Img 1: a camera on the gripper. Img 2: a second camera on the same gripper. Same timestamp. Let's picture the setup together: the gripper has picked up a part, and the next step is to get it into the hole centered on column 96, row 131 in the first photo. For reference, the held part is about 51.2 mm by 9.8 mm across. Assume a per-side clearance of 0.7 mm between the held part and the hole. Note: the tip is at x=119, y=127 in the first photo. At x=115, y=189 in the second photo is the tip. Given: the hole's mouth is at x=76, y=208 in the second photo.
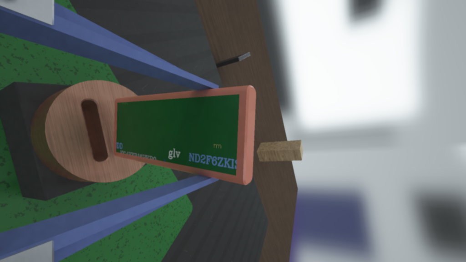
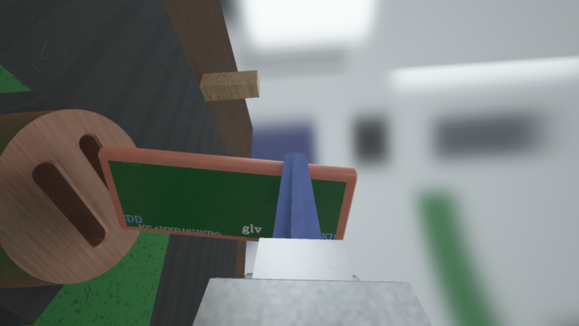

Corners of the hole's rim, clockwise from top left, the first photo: x=80, y=99, x=96, y=99, x=109, y=159, x=95, y=163
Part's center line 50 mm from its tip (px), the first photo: x=155, y=129
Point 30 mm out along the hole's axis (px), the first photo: x=117, y=127
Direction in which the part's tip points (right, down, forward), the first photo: [-0.85, -0.05, 0.52]
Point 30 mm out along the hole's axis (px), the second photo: x=136, y=204
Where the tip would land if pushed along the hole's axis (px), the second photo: x=93, y=191
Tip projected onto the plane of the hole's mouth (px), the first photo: x=111, y=128
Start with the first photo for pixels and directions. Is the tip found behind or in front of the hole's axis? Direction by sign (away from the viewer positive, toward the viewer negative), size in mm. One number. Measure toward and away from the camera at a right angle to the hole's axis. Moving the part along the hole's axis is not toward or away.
+12.7
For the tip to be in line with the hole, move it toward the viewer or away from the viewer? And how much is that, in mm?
Toward, 12.7 mm
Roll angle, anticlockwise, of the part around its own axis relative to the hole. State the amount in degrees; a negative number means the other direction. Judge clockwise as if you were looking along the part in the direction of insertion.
-9
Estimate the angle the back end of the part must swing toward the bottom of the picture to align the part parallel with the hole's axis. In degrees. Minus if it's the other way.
-7
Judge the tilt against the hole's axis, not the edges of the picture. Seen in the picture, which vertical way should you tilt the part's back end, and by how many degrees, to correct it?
Up, 7°
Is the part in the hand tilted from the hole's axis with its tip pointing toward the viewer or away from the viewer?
Away
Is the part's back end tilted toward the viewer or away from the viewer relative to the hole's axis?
Toward
